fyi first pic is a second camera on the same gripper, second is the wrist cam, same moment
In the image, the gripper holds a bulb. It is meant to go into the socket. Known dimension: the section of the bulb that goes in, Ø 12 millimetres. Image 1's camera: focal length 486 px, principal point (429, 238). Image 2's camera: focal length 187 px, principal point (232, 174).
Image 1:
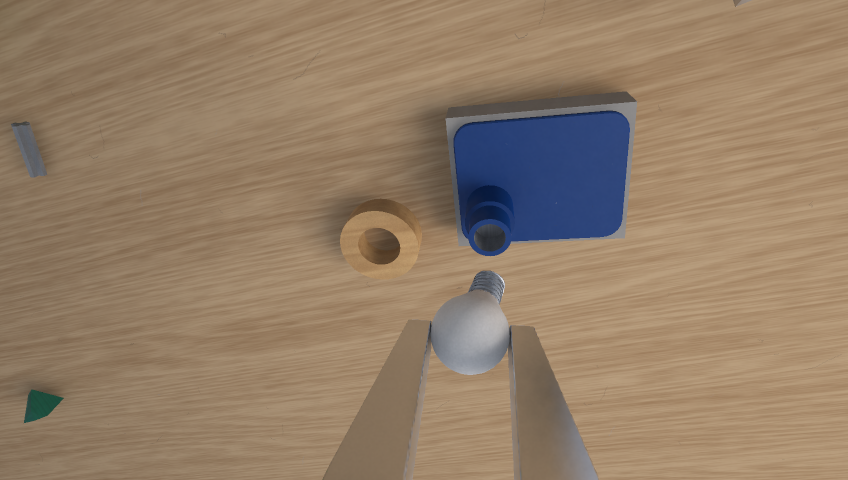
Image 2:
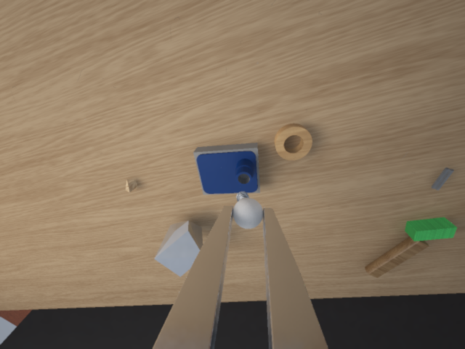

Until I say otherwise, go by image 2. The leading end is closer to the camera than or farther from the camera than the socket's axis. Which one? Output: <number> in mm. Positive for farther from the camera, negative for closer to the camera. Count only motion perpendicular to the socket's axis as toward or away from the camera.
0.0
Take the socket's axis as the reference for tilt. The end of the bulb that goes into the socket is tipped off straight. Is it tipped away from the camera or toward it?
away
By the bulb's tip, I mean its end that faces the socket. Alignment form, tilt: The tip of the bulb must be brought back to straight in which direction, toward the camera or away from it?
The tip must be brought back 6° toward the camera.
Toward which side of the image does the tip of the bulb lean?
Left
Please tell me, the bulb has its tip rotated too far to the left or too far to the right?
Too far to the left.
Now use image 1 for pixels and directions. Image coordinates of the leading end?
(489, 282)
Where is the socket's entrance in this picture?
(489, 238)
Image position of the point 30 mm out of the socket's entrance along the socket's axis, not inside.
(490, 278)
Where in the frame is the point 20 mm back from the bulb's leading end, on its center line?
(475, 319)
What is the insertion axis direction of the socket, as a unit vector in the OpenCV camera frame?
[0.10, -0.50, 0.86]
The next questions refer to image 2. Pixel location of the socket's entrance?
(243, 179)
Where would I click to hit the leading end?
(242, 196)
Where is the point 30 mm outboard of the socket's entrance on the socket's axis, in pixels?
(242, 194)
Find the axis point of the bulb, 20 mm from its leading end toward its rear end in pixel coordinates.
(246, 208)
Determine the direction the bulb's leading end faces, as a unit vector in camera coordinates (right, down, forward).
[-0.13, -0.42, 0.90]
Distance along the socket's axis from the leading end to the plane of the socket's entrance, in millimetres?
32.7 mm
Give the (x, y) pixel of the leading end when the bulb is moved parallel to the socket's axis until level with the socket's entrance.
(243, 179)
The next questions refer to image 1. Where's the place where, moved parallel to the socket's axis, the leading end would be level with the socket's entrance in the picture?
(489, 238)
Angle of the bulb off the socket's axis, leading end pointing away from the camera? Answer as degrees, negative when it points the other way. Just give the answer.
-4
